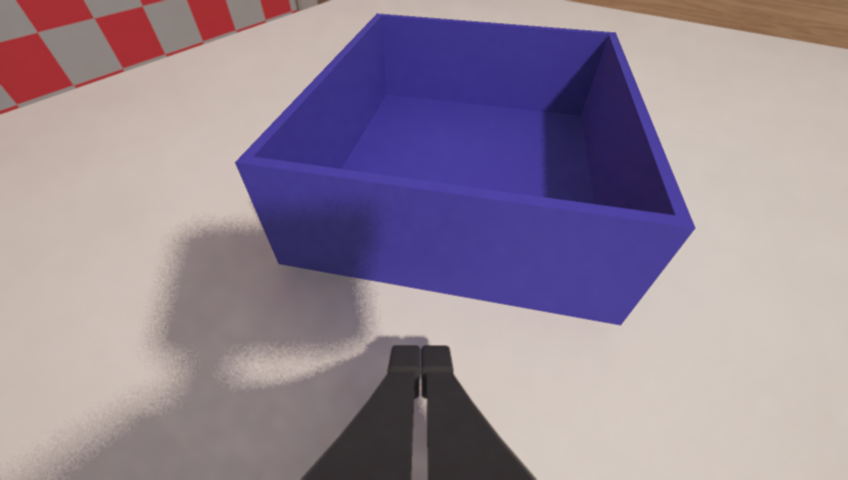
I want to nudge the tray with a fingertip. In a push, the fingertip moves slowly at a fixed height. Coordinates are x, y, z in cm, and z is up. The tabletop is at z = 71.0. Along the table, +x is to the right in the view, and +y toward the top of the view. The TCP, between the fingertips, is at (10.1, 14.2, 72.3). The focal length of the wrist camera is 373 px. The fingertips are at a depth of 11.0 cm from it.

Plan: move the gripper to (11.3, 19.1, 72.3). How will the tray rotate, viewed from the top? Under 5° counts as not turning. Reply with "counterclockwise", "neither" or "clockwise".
neither

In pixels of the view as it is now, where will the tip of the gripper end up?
(451, 239)
